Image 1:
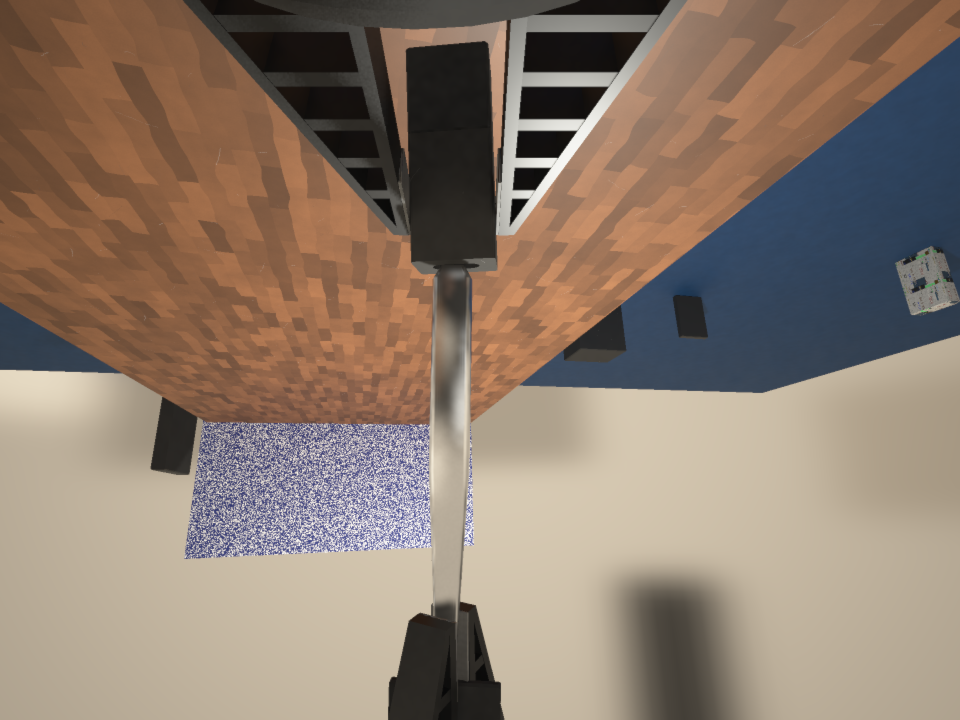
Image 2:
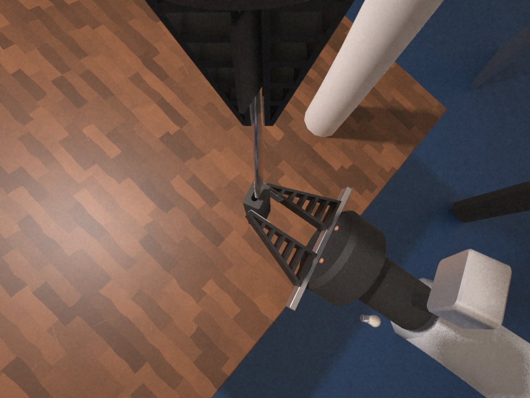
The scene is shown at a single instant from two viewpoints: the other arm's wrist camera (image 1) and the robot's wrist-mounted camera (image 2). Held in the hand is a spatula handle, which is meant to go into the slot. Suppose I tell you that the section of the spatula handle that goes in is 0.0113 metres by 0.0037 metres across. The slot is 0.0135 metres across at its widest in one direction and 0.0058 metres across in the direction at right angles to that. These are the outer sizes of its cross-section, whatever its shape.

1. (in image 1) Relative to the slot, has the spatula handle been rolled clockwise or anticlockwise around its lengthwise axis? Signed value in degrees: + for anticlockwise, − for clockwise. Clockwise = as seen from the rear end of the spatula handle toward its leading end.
-1.6
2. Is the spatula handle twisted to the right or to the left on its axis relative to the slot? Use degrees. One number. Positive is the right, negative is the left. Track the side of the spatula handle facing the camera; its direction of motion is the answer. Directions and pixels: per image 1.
1.6
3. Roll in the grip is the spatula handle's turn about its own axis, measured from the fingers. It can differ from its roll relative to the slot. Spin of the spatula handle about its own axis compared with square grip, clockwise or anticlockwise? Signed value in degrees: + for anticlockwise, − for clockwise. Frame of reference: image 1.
-24.9
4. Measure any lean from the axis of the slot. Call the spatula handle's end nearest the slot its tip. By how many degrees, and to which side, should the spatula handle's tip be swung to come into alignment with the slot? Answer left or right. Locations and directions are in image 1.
2.7 degrees, left
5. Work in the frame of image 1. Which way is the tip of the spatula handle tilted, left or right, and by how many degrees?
Right, 2.7 degrees
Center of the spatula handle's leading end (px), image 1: (452, 265)
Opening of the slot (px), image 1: (456, 266)
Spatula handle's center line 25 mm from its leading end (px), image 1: (451, 353)
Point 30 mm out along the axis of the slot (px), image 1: (459, 370)
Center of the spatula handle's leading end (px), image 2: (259, 194)
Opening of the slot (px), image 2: (256, 194)
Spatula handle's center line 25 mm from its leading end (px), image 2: (258, 180)
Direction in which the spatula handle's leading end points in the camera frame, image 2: [-0.01, 0.41, 0.91]
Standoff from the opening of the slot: 0 mm
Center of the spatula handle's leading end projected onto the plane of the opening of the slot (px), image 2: (259, 194)
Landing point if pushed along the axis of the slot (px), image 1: (452, 264)
